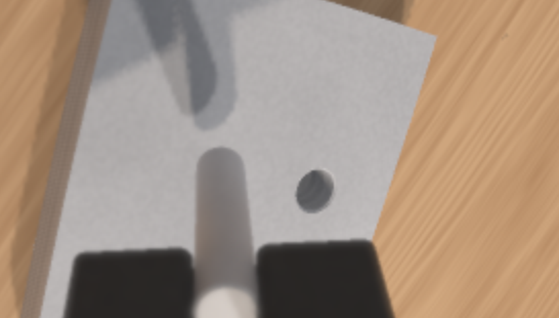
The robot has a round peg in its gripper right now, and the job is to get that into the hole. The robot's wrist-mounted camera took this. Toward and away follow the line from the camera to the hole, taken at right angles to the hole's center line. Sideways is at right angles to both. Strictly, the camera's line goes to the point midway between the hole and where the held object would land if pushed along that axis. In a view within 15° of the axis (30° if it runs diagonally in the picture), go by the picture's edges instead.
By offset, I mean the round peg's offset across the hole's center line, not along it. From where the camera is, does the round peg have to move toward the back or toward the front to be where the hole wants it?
back

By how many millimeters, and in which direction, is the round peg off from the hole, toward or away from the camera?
18.5 mm toward the camera

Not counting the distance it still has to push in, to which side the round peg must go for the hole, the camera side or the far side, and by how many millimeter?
To the far side, 18.5 mm.

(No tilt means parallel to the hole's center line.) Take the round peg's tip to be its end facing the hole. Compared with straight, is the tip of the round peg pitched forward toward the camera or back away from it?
The tip is pitched back away from the camera.

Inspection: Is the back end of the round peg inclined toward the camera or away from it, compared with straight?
The back end is inclined 16.5° toward the camera.

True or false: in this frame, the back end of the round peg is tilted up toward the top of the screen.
False

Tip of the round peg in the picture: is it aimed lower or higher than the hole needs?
higher
